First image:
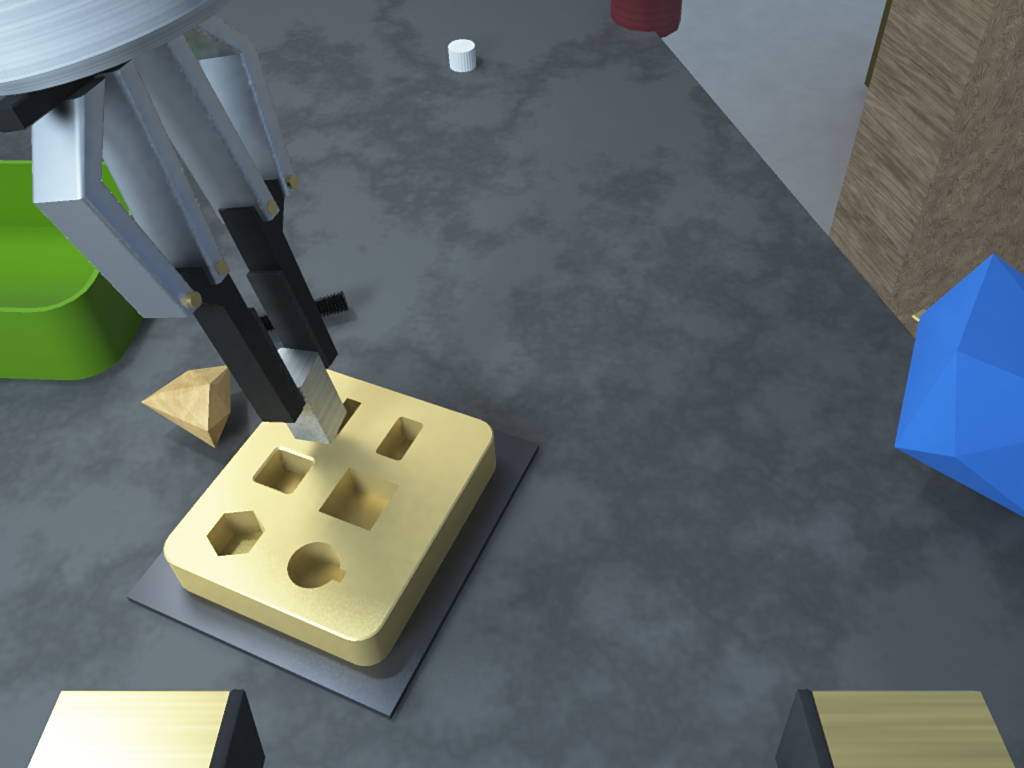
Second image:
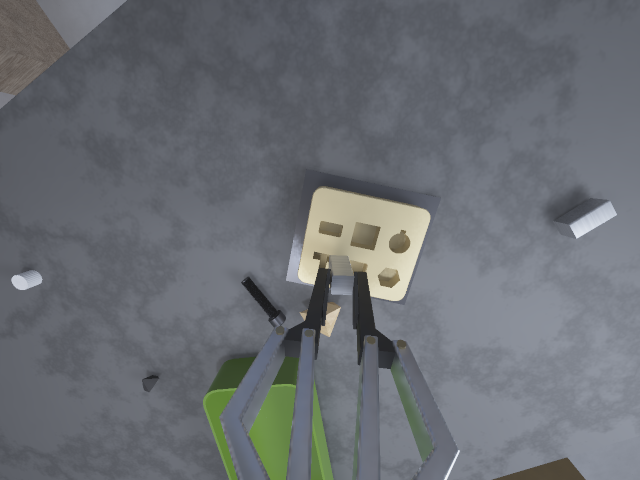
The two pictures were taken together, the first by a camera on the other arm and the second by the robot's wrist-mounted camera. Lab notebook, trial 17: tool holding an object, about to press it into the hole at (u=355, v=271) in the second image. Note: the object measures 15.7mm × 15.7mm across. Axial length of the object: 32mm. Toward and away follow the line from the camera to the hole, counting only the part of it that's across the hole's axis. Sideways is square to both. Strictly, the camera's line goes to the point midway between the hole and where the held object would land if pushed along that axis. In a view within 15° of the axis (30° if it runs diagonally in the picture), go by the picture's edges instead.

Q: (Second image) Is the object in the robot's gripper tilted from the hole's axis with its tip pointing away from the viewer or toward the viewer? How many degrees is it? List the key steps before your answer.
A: If it were straight, the object would be seen about 21° from end-on
It's seen about 28° from end-on
Its back end leans 28 - 21 = 7° away from the viewer, so its tip points toward the viewer
Answer: toward, 7°
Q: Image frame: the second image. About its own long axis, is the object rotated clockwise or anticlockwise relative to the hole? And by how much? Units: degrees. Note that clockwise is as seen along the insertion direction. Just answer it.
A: anticlockwise, 8°
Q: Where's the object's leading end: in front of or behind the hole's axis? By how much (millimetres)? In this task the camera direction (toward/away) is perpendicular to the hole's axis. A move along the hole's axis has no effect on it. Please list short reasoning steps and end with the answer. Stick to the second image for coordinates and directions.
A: The second image: tip at (338,263), hole at (355,271)
The first image: tip at (320,424), hole at (283,469)
Let g be the gap along the axis, d the offset away from the second image's camera, and s the offset to the right in the second image
s ≈ -13.8 mm
In the second image it looks -8.9 mm out along the axis: 0.4 g + 0.91 d + 0.07 s = -8.9
In the first image it looks 11.0 mm out along the axis: 0.64 g + 0.35 d - 0.68 s = 11.0
Solving: g = 9.6 mm, d = -12.9 mm
Answer: in front, 12.9 mm
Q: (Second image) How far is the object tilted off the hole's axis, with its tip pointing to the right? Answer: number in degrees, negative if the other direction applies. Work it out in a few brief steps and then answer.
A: Tip at (338,263)
30 mm back along its center line: (342,283)
If it were straight, that would be at (339,279)
The difference has a component of 2.1 px to the right
At about 1.41 px/mm, that's 2.1 / 1.41 = 1.5 mm
Its back end leans asin(1.5 / 30) = 3° that way, so its tip points to the left
Answer: -3
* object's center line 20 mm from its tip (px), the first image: (302,390)
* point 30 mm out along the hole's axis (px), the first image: (264,416)
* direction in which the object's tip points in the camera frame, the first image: [0.16, 0.63, 0.76]
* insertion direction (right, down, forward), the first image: [0.04, 0.67, 0.74]
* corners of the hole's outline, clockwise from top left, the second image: (349,260), (367,264), (362,281), (344,277)
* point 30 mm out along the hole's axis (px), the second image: (359,286)
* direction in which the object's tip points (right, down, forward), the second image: [-0.03, -0.38, 0.92]
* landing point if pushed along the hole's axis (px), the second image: (337,260)
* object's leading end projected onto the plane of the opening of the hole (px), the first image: (325,440)
